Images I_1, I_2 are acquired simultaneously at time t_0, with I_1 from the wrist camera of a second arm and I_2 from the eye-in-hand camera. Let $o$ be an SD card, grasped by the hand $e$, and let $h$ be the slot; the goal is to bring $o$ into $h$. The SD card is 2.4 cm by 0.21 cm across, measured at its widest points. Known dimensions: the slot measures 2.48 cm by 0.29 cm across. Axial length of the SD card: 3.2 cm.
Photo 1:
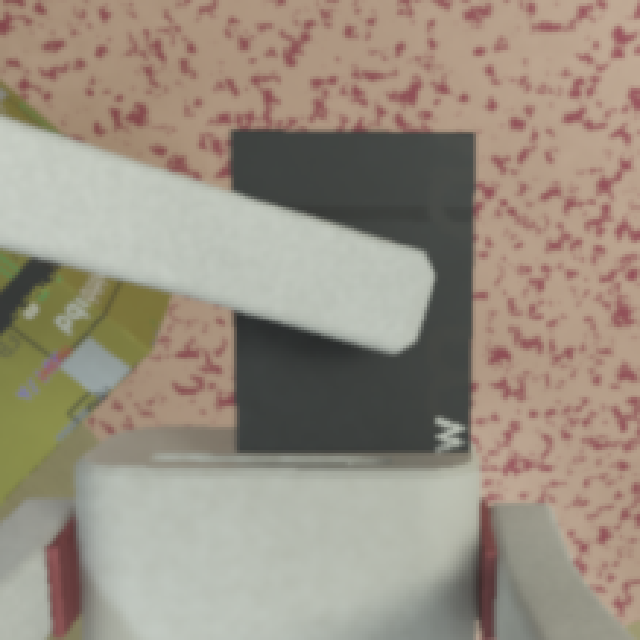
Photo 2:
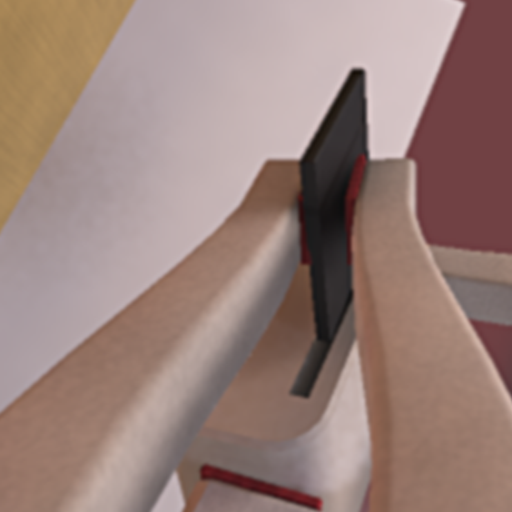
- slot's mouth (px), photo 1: (271, 458)
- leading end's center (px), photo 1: (353, 450)
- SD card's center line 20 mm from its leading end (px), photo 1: (353, 255)
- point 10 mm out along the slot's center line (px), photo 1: (270, 362)
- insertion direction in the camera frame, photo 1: [-0.01, 0.98, 0.17]
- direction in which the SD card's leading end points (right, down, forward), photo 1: [-0.01, 0.98, 0.17]
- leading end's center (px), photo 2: (346, 283)
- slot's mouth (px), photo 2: (329, 328)
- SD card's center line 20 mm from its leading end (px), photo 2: (339, 180)
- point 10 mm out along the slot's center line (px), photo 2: (325, 278)
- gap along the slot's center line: 0.9 mm
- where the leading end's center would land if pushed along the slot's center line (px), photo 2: (346, 287)
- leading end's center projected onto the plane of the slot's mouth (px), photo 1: (353, 459)
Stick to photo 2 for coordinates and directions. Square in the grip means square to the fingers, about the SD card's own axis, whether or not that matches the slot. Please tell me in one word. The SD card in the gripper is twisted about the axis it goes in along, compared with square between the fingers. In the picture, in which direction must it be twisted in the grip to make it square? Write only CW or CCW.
CCW
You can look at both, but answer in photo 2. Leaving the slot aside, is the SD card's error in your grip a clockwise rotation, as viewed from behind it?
Yes
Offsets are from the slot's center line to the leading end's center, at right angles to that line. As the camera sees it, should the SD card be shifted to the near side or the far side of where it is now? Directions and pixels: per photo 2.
the near side
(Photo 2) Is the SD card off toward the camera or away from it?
away
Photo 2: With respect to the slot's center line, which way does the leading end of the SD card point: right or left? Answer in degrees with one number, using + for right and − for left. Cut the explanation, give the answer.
0
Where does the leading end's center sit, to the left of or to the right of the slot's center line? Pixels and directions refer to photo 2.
right
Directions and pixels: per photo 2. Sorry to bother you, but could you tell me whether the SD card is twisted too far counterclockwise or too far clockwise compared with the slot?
Counterclockwise
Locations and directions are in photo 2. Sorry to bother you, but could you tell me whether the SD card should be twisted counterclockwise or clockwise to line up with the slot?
Clockwise
